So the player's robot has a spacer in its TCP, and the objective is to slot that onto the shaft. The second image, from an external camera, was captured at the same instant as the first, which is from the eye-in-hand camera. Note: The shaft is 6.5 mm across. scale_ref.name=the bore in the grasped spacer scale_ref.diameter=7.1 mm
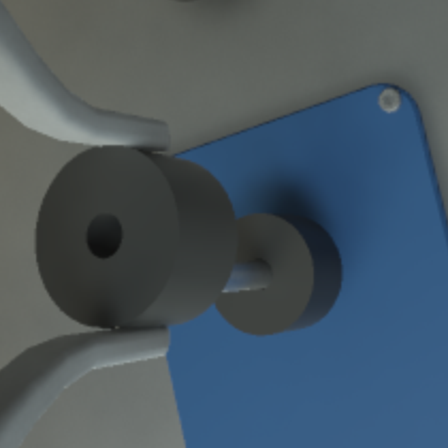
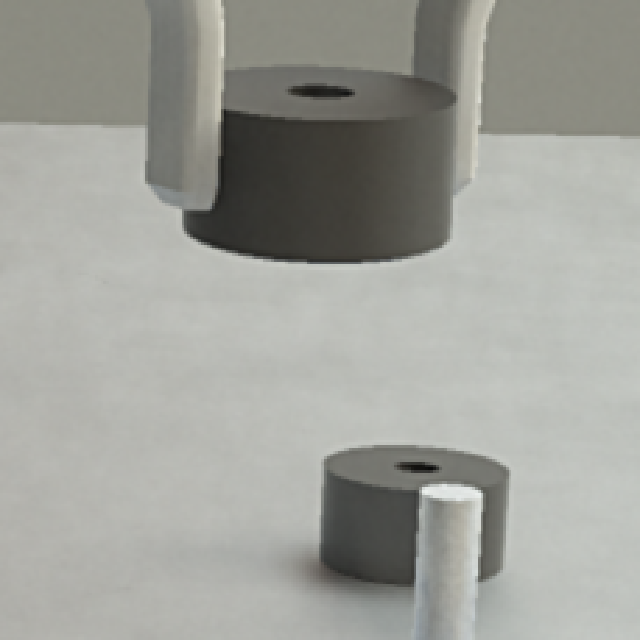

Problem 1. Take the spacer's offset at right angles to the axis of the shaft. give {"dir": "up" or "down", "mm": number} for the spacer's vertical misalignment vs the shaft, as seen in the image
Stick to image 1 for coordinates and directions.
{"dir": "up", "mm": 7.0}
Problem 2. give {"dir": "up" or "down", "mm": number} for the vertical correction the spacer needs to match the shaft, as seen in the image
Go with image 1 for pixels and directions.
{"dir": "down", "mm": 7.0}
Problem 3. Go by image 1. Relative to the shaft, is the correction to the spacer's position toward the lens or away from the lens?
Away from the lens
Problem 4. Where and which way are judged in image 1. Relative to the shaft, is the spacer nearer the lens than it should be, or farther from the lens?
Nearer
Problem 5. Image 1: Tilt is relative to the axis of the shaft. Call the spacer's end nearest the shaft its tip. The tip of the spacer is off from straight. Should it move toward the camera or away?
away
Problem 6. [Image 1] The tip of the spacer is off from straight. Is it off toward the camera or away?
toward
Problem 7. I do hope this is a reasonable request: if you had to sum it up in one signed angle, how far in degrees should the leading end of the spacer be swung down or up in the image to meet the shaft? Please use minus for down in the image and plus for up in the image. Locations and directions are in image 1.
+3.7°
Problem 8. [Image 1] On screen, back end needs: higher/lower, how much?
Lower, 3.7°
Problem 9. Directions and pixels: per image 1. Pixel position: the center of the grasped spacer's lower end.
[168, 241]
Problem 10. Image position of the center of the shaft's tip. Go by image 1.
[184, 279]
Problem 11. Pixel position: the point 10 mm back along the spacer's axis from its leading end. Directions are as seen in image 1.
[126, 237]
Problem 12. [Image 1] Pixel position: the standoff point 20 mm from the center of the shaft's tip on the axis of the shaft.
[116, 284]
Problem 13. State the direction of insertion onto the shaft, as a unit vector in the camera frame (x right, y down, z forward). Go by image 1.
[0.34, 0.00, 0.94]
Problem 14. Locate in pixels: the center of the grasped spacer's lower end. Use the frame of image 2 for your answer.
[317, 231]
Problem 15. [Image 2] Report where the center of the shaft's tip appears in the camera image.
[451, 492]
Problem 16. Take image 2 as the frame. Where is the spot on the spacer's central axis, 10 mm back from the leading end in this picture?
[319, 137]
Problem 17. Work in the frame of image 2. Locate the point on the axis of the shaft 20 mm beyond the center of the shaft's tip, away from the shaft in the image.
[463, 306]
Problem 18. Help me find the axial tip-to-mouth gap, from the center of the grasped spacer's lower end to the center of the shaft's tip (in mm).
25.6 mm
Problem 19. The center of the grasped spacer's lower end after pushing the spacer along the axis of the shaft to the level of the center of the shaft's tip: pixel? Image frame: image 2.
[306, 467]
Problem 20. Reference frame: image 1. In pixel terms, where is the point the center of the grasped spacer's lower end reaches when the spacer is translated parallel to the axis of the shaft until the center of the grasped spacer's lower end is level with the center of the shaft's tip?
[251, 241]
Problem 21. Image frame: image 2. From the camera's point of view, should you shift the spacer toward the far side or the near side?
The near side
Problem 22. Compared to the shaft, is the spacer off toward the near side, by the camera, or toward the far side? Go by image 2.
Toward the far side, 7.5 mm.
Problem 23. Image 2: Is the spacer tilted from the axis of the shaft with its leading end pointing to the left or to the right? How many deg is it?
Right, 1.3 degrees
